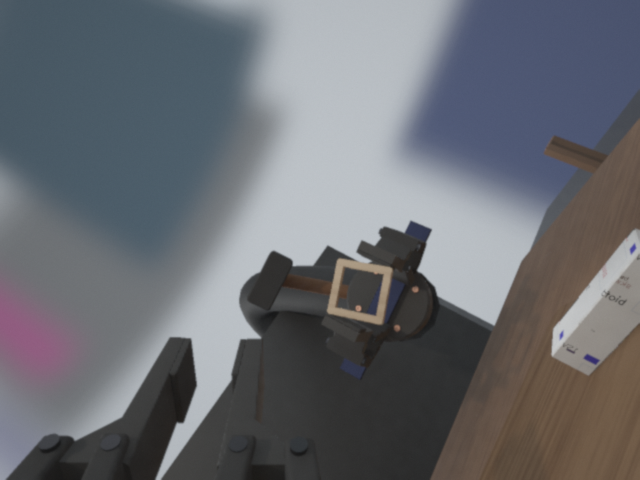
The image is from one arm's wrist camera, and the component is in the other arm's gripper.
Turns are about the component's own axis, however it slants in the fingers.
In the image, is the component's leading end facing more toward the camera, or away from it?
toward

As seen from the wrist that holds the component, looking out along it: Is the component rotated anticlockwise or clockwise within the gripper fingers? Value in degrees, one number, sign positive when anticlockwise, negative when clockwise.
-15.1
